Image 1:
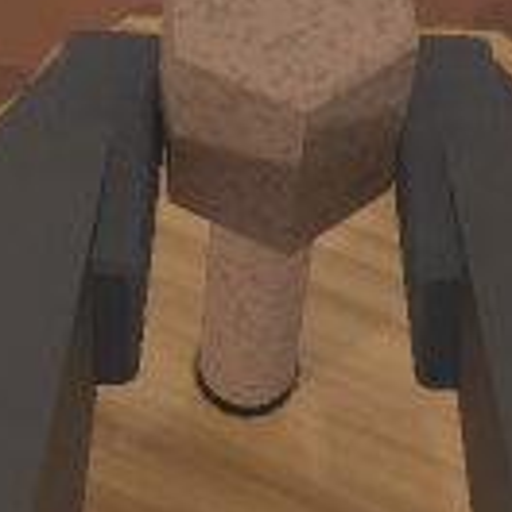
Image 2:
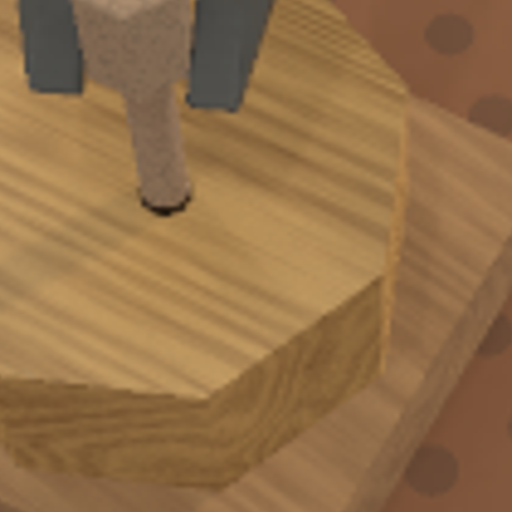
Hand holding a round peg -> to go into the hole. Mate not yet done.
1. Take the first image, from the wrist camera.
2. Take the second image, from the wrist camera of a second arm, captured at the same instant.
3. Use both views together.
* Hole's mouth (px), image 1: [246, 367]
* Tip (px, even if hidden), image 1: [246, 364]
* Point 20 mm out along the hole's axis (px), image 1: [251, 210]
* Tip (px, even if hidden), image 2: [166, 191]
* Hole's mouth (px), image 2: [166, 192]
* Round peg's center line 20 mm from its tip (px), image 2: [151, 109]
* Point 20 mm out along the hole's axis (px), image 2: [154, 122]
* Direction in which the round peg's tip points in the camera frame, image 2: [0.04, 0.57, 0.82]
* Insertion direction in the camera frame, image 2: [0.02, 0.48, 0.87]
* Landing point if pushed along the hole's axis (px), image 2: [166, 192]
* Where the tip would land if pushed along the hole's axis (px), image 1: [246, 367]
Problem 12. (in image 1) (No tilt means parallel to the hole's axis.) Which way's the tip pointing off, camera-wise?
Away from the camera.
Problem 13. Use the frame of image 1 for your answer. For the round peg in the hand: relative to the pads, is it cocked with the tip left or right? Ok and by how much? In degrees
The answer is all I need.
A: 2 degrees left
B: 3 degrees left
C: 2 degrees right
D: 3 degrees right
B
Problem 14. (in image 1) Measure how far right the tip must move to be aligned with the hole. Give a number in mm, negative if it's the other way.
0.0
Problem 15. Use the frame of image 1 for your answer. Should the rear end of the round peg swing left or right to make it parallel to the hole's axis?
Left
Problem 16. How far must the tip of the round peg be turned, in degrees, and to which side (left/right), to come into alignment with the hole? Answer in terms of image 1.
2 degrees, right
